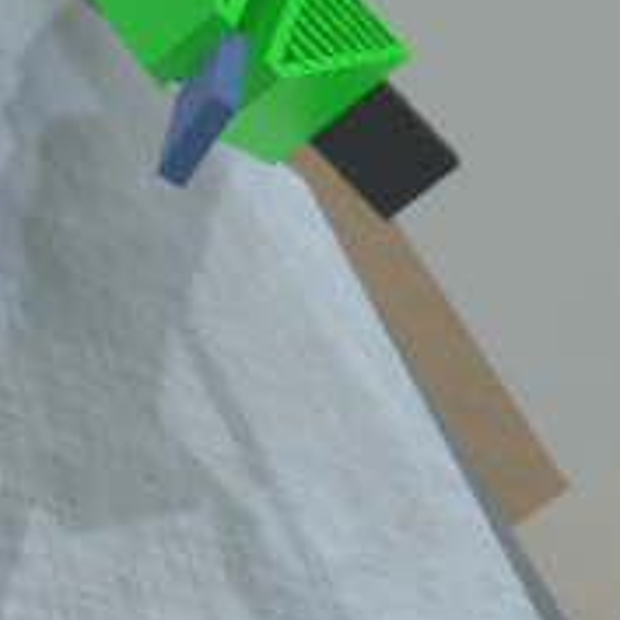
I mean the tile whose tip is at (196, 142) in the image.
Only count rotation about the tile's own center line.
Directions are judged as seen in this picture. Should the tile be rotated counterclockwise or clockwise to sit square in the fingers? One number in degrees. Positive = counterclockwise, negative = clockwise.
-15

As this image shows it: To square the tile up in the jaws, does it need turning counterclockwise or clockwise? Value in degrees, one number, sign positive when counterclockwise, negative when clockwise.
-15
